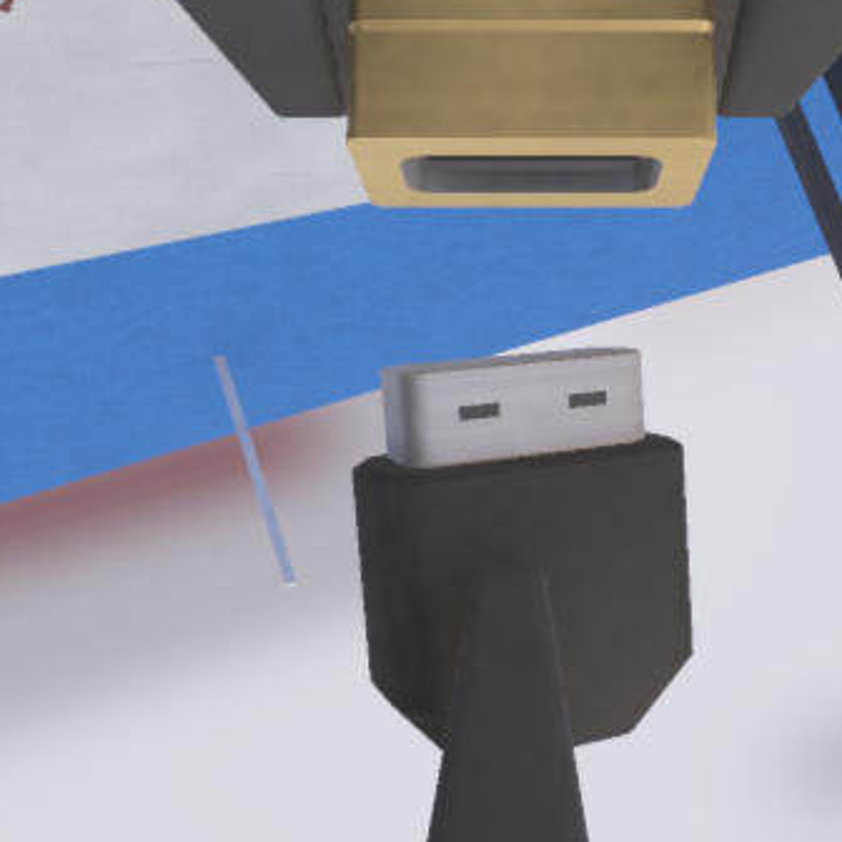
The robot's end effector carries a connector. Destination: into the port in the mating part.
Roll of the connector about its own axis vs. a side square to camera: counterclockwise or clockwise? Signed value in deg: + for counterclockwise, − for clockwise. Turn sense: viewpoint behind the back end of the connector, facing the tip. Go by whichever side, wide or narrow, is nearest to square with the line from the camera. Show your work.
Across its tip, its midline runs from (387,369) to (626,347)
Square to the camera, that would run from (383,366) to (640,349)
So it's rolled about 22° clockwise
Answer: -22
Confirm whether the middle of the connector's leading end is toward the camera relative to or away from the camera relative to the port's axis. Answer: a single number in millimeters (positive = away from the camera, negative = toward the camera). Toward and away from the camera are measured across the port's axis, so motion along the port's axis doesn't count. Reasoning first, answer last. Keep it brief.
Tip at (512,358), port at (531,175)
Gap along the axis ≈ 14.5 mm
Pushed straight in, it lands at (512,180)
Its miss has a component of 5.4 px away from the camera
Scale that way ≈ 4.46 px/mm
Offset = 5.4 / 4.46 = 1.2 mm
Answer: 1.2
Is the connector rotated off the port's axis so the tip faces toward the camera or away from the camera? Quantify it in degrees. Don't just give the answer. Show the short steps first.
If it were straight, the connector would be seen about 78° from end-on
It's seen about 94° from end-on
Its back end leans 94 - 78 = 16° away from the camera, so its tip points toward the camera
Answer: Toward, 16 deg
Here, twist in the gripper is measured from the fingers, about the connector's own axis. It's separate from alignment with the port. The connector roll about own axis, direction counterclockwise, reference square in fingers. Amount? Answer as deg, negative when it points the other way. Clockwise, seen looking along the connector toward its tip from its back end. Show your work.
Across its tip, its midline runs from (387,369) to (626,347)
Square in the fingers, that would run from (383,366) to (640,349)
So it's rolled about 22° clockwise
Answer: -22
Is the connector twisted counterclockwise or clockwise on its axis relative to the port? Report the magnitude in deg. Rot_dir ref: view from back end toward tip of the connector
Clockwise, 22 deg
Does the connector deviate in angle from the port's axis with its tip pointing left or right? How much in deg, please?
Left, 4 deg
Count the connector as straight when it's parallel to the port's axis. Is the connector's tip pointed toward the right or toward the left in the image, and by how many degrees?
Toward the left, 4°
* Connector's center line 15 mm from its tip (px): (524,544)
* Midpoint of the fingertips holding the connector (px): (513,573)
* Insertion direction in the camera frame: [0.00, -0.99, 0.14]
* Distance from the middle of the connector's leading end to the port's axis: 1.9 mm
